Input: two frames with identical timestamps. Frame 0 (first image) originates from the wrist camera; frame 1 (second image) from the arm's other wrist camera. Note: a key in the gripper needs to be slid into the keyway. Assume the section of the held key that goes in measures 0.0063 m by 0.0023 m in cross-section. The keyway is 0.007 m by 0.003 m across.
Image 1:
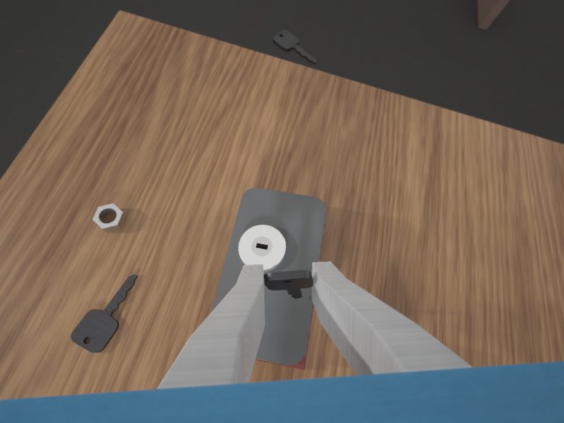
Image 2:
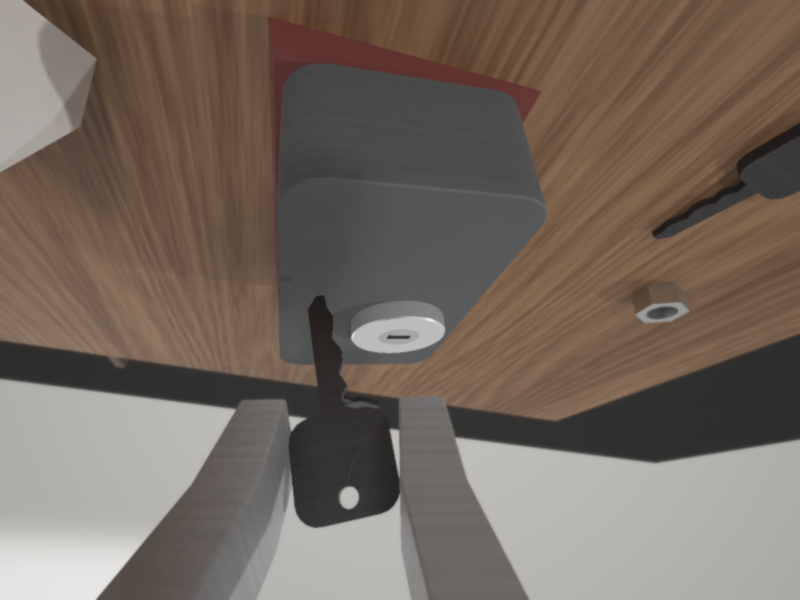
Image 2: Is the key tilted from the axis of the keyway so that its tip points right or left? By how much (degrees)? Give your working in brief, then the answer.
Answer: Tip at (320, 297)
30 mm back along its center line: (338, 426)
If it were straight, that would be at (321, 428)
The difference has a component of 17.2 px right
At about 4.91 px/mm, that's 17.2 / 4.91 = 3.5 mm
Its back end leans asin(3.5 / 30) = 7° that way, so its tip points left
Answer: Left, 7°
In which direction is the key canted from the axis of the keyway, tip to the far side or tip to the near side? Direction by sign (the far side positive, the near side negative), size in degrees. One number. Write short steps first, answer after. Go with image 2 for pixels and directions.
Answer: If it were straight, the key would be seen about 63° from end-on
It's seen about 64° from end-on
Its back end leans 64 - 63 = 1° to the far side, so its tip points to the near side
Answer: -1
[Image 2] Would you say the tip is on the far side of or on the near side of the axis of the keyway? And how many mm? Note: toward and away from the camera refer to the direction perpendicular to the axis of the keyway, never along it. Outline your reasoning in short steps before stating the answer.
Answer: Image 2: tip at (320, 297), keyway at (398, 337)
Image 1: tip at (296, 296), keyway at (261, 246)
Let g be the gap along the axis, d the offset away from image 2's camera, and s the offset to the right in image 2
s ≈ -19.8 mm
In image 2 it looks -10.8 mm out along the axis: 0.93 g + 0.36 d + 0.03 s = -10.8
In image 1 it looks -30.9 mm out along the axis: 0.32 g + 0.92 d + 0.23 s = -30.9
Solving: g = 0.1 mm, d = -28.7 mm
Answer: Near side, 28.7 mm
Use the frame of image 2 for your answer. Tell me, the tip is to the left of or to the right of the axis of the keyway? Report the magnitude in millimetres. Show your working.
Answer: Tip at (320, 297), keyway at (398, 337)
Gap along the axis ≈ 0.3 mm
Pushed straight in, it lands at (320, 296)
Its miss has a component of 74.8 px left
Scale that way ≈ 3.78 px/mm
Offset = 74.8 / 3.78 = 19.8 mm
Answer: Left, 19.8 mm
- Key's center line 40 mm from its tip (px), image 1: (288, 279)
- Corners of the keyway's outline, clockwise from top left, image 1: (256, 242), (268, 244), (267, 249), (255, 247)
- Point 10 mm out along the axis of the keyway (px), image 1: (260, 240)
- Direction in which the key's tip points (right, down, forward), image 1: [0.12, 0.42, 0.90]
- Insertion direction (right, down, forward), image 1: [0.01, 0.41, 0.91]
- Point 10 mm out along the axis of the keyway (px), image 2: (401, 369)
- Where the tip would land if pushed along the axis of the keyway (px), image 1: (296, 296)
